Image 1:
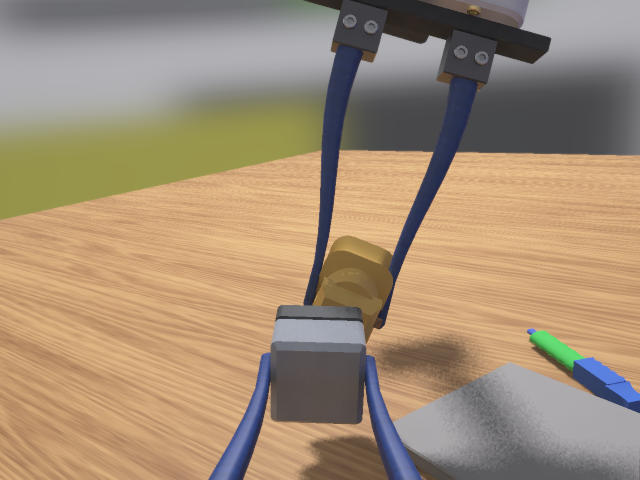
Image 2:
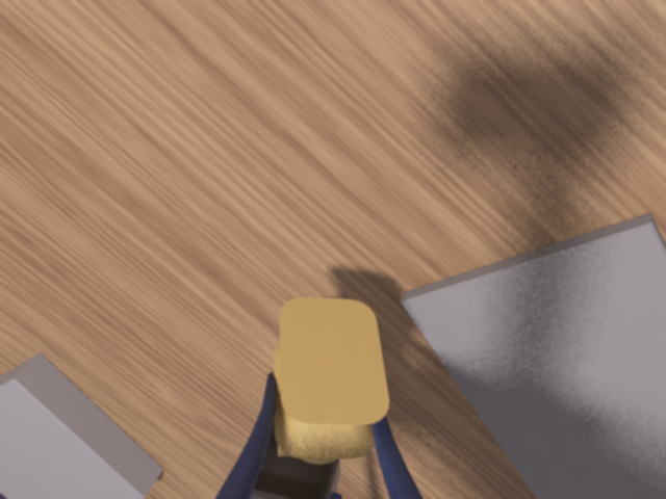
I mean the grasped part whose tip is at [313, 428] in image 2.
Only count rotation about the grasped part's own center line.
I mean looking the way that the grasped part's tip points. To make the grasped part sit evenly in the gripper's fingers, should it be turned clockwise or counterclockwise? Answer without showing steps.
clockwise
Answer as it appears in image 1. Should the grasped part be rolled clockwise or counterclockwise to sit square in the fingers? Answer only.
counterclockwise
